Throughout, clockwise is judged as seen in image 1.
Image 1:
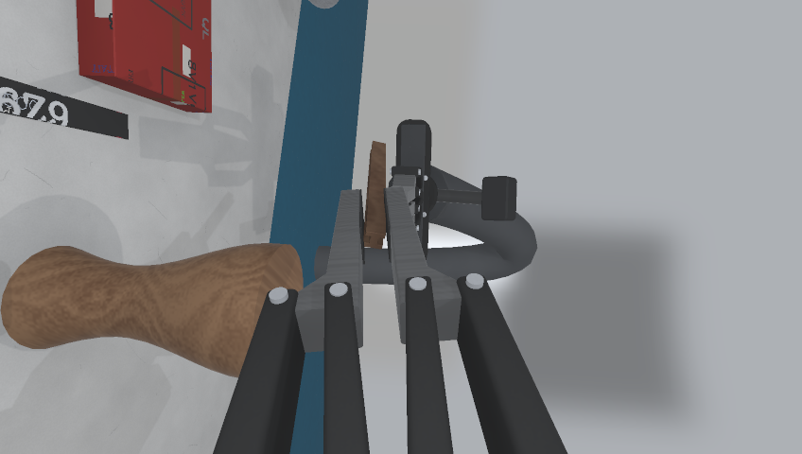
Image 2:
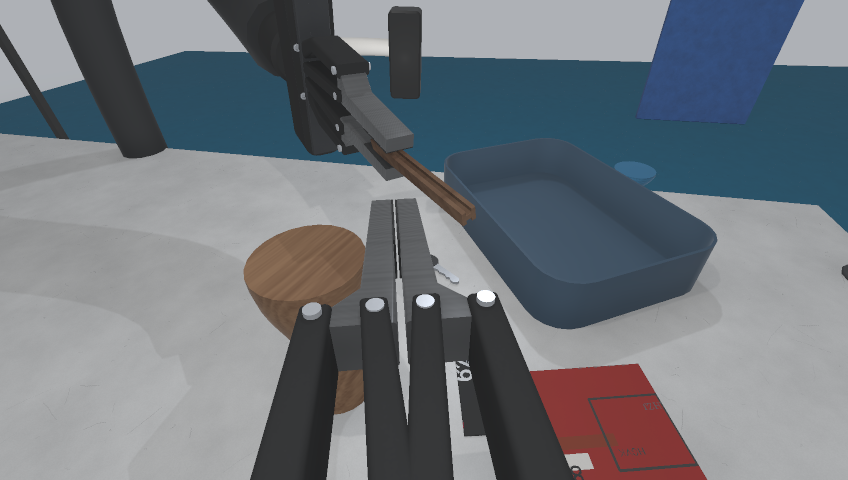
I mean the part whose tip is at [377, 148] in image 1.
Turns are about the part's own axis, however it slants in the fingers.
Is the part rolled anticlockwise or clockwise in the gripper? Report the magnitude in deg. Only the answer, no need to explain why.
clockwise, 14°

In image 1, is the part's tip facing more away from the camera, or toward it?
away

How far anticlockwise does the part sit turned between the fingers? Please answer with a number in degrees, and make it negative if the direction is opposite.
-14
